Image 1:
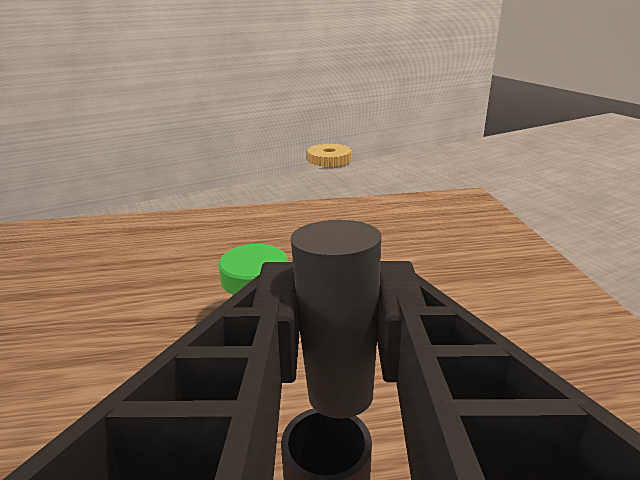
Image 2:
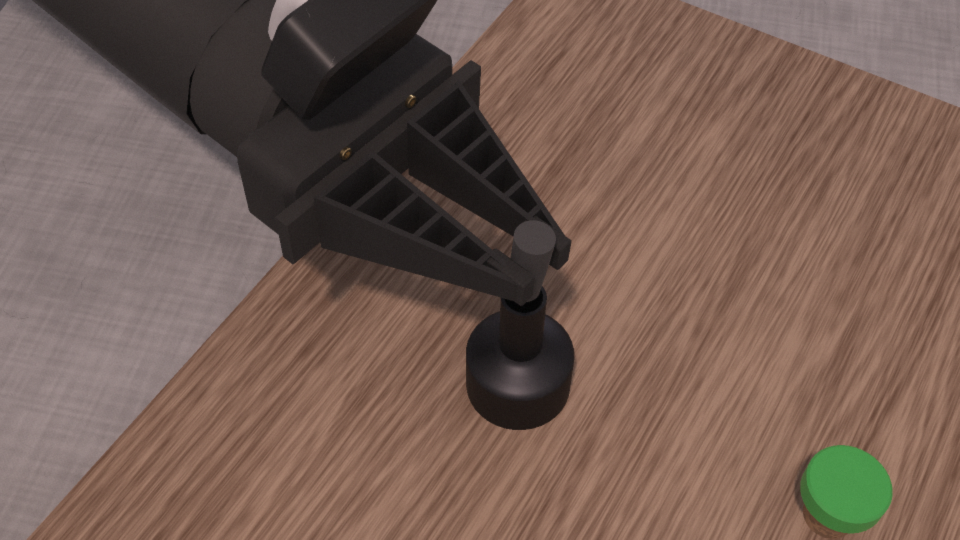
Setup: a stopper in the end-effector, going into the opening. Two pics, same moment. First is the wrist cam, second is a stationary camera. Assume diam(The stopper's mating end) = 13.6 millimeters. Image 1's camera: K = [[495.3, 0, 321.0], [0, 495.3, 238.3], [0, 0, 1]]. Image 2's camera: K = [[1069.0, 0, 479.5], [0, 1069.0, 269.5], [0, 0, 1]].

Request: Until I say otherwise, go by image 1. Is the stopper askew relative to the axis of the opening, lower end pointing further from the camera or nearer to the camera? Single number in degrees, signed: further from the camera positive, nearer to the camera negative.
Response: -5
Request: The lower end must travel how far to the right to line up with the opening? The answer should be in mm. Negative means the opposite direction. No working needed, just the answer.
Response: -3
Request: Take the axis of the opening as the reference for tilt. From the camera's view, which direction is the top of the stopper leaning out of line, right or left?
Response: Left
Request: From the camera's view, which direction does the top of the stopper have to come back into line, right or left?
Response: Right
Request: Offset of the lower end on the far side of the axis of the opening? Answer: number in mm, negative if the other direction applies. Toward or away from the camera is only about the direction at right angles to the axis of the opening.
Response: +2
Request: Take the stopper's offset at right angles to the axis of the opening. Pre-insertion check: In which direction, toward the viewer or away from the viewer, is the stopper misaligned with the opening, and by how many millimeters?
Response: Away from the viewer, 2 mm
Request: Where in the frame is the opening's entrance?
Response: [326, 441]
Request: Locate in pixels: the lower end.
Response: [340, 394]
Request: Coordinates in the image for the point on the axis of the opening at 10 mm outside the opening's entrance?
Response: [325, 403]
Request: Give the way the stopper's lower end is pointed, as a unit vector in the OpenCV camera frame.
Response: [0.04, 0.92, 0.39]
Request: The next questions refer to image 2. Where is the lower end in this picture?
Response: [523, 288]
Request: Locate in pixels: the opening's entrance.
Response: [523, 296]
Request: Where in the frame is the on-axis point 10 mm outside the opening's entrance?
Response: [524, 281]
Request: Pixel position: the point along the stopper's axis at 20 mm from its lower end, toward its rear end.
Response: [530, 257]
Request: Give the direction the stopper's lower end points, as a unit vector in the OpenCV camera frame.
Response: [-0.08, 0.56, 0.83]
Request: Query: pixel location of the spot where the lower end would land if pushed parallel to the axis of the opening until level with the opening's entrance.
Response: [522, 303]
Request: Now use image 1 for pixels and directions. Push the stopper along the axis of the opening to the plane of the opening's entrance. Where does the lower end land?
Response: [340, 433]
